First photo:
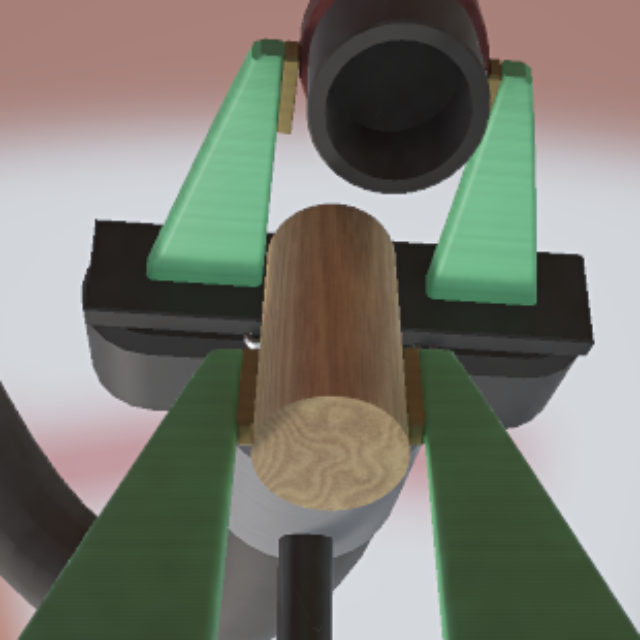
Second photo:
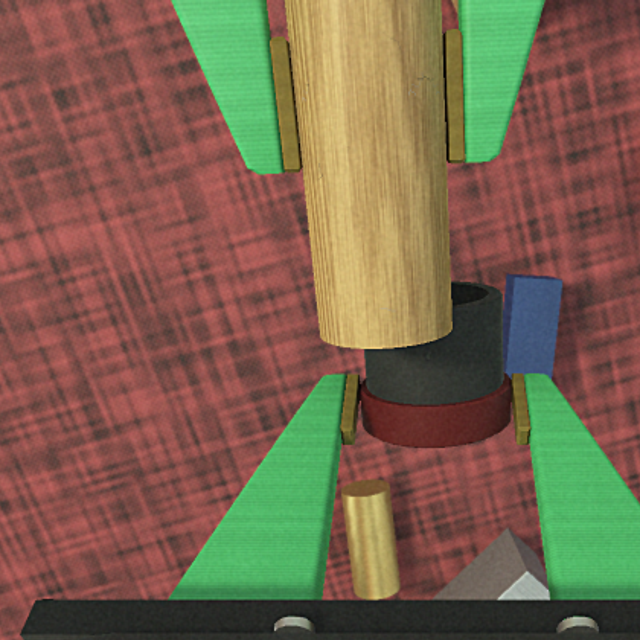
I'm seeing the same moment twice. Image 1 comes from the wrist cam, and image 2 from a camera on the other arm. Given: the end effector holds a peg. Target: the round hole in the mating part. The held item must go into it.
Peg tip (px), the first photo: [331, 259]
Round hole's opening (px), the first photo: [398, 113]
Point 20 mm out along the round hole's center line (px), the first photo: [405, 186]
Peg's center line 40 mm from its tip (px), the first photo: [330, 435]
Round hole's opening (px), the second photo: [431, 294]
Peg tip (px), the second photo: [386, 330]
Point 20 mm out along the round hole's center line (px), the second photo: [425, 176]
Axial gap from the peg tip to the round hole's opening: 0.1 mm
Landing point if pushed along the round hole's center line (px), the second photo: [386, 331]
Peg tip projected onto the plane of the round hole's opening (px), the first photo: [331, 259]
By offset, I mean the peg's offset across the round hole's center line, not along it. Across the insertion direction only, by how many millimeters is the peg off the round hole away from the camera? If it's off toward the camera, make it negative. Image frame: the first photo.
+23.3 mm
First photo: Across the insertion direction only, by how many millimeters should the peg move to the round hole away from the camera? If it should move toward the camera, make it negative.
-23.3 mm
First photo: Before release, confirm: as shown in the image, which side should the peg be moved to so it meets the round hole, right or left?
Right
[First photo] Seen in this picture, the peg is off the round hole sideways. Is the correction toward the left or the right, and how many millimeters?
Toward the right, 10.7 mm
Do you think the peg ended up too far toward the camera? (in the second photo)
Yes
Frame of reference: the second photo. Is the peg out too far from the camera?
No
